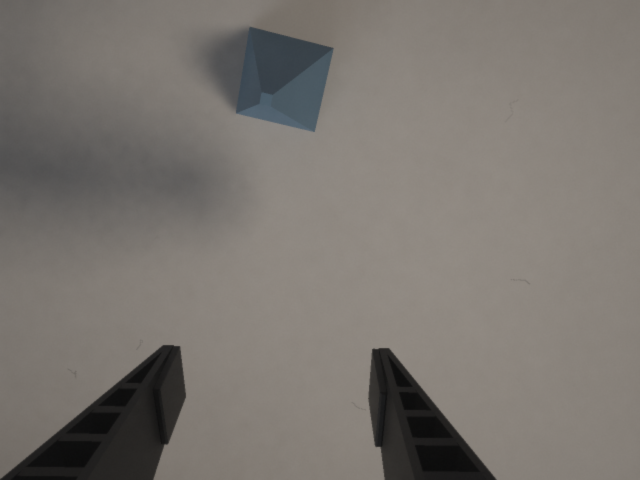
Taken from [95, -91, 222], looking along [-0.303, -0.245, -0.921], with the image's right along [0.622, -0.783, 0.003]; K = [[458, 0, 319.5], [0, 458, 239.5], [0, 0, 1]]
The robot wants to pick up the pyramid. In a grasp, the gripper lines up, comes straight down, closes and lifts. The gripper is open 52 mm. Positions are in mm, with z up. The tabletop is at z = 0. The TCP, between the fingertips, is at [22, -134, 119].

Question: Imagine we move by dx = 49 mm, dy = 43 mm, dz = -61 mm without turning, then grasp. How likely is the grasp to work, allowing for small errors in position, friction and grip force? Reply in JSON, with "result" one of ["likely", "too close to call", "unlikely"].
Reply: {"result": "likely"}

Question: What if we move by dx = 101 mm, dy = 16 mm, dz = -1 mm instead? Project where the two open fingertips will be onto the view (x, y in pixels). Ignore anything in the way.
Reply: [380, 20] and [629, 26]

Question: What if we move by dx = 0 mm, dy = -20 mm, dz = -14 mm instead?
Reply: [250, 375] and [413, 377]
